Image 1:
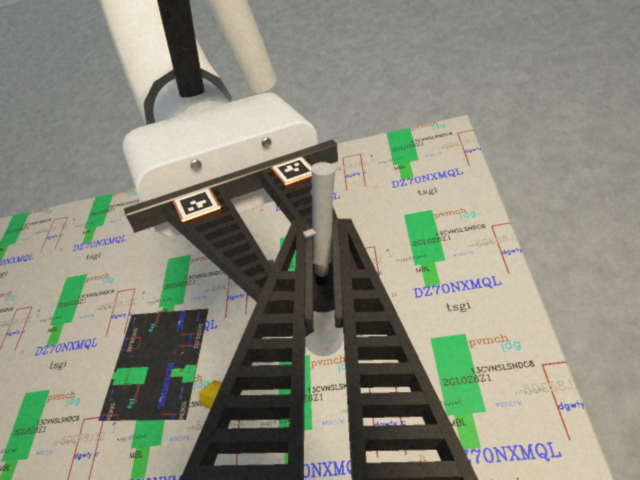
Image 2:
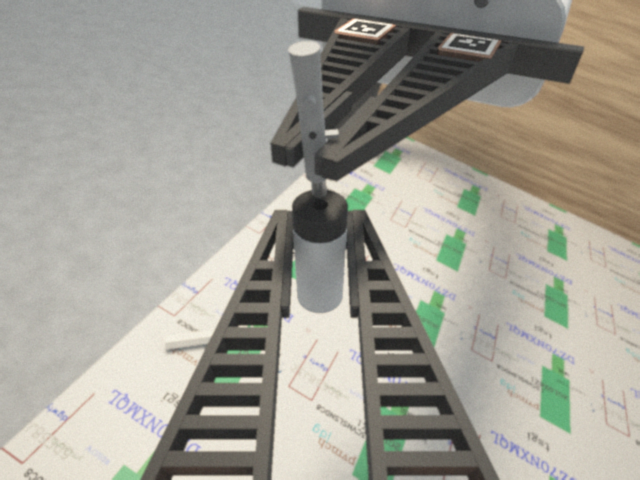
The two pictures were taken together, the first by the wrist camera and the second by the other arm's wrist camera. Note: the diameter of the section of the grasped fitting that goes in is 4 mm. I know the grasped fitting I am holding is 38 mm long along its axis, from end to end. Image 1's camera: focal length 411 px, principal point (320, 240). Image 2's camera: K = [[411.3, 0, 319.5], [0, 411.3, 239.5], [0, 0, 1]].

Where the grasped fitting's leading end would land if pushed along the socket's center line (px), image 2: (319, 205)
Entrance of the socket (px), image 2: (320, 204)
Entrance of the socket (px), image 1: (321, 280)
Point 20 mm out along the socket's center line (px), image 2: (320, 137)
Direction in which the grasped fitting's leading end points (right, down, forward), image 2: [0.08, 0.66, 0.75]
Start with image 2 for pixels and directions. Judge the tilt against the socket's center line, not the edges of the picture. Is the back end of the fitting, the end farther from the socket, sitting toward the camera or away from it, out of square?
Toward the camera
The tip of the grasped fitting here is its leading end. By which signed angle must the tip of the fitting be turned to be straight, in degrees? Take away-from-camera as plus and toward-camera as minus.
-5°
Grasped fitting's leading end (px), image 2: (319, 192)
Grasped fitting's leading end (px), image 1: (321, 272)
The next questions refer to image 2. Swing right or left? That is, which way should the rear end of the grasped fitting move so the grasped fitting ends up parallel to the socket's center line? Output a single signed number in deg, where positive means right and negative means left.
5
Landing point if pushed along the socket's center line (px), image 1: (321, 279)
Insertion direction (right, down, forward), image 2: [0.00, 0.73, 0.68]
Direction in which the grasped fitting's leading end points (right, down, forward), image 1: [-0.01, 0.75, 0.66]
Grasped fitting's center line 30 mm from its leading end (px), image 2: (308, 84)
